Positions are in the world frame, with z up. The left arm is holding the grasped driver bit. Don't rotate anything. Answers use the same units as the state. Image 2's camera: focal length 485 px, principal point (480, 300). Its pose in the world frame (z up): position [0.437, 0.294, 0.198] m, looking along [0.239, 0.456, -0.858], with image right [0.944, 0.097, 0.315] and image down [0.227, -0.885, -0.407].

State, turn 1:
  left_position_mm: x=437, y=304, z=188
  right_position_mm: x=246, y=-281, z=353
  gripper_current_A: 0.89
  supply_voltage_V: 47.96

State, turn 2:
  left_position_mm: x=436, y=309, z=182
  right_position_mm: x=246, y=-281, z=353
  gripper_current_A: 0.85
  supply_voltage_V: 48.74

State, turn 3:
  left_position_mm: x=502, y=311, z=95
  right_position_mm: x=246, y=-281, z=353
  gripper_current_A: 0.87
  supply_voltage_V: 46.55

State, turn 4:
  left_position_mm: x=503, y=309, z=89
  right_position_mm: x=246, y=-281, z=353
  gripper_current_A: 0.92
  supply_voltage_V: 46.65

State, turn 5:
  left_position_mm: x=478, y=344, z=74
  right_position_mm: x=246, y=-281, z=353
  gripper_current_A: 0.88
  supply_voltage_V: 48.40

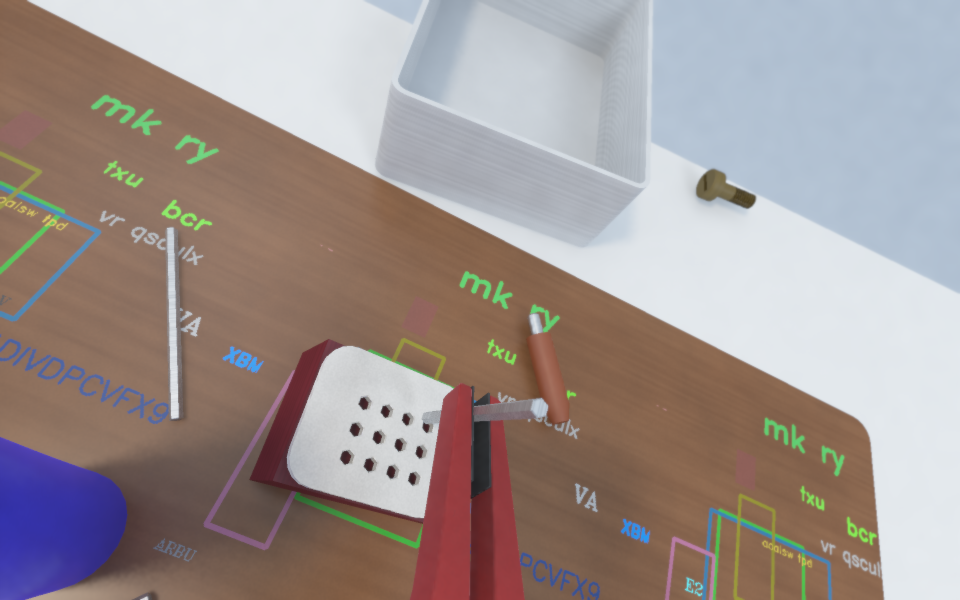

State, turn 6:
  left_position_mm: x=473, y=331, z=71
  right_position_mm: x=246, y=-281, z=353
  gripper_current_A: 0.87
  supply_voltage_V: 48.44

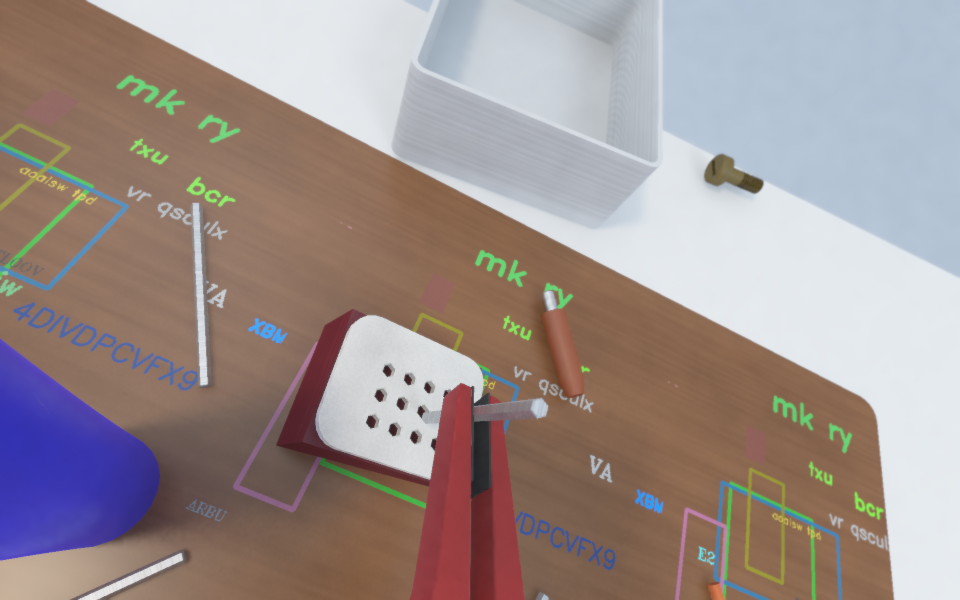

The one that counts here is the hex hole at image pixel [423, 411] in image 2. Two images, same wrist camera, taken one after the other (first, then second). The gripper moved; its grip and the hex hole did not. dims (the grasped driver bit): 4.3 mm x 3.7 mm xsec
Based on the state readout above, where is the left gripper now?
x=473, y=331, z=71
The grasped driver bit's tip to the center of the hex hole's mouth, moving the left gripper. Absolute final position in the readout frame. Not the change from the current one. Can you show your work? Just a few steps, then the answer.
Now at x=473, y=331, z=71
Move by x=0, y=4, z=-7
x: 473 + 0 = 473
y: 331 + 4 = 335
z: 71 - 7 = 64
=> x=473, y=335, z=64
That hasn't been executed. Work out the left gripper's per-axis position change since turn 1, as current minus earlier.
x=36, y=27, z=-117
